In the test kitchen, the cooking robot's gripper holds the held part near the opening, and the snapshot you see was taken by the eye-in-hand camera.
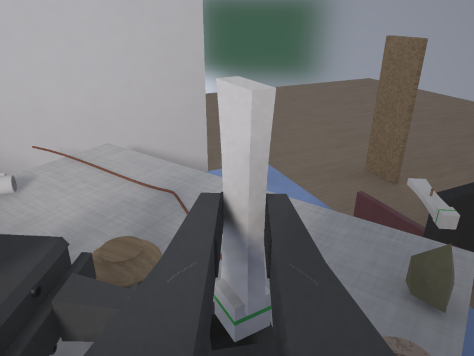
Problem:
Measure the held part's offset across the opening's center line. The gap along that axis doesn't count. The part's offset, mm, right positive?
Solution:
4 mm
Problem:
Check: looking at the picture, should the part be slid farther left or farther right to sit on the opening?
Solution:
Farther left
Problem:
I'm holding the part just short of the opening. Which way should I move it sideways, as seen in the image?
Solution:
Left.
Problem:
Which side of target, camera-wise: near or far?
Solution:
Far.
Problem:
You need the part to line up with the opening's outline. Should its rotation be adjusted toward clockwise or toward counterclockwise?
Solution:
It should be adjusted toward clockwise.
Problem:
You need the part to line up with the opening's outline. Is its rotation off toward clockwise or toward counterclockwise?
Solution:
It's off toward counterclockwise.
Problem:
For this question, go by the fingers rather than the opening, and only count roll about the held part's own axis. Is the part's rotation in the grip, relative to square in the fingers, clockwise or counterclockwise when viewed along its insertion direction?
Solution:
Counterclockwise
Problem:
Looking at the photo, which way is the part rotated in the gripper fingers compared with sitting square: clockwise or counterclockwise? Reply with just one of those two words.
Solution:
counterclockwise
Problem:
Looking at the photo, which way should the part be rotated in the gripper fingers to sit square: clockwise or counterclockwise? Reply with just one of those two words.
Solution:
clockwise
